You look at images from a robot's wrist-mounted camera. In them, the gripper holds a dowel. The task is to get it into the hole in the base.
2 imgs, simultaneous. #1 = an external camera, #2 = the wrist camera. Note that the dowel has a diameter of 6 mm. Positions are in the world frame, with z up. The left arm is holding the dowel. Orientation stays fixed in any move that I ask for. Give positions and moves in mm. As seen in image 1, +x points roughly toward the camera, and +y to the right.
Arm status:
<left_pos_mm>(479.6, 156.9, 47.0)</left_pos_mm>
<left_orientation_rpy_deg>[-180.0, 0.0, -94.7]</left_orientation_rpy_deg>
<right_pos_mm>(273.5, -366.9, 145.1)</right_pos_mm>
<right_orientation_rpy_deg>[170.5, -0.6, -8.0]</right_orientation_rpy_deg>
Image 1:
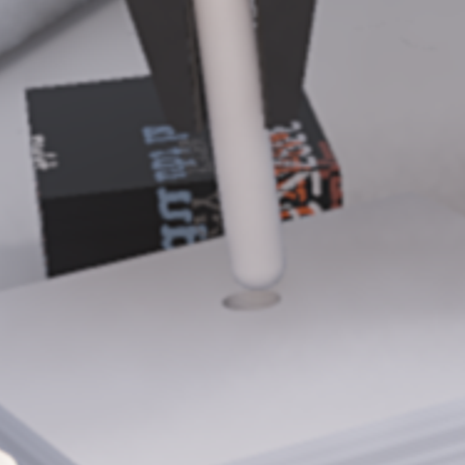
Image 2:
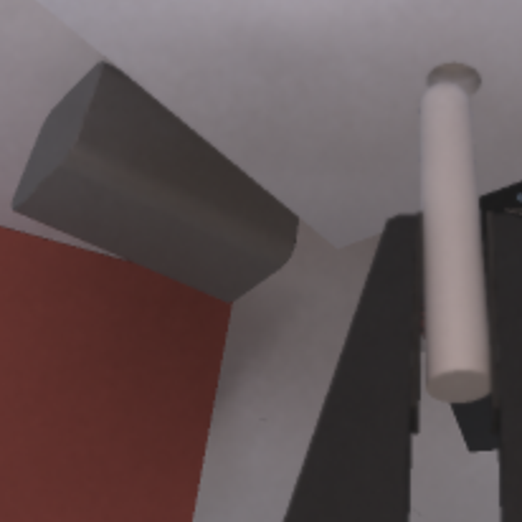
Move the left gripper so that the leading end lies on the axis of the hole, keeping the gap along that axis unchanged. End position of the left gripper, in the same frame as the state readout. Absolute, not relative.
(479.3, 155.8, 47.0)
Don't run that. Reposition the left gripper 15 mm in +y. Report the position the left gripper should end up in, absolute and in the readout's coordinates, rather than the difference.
(479.6, 171.9, 47.0)
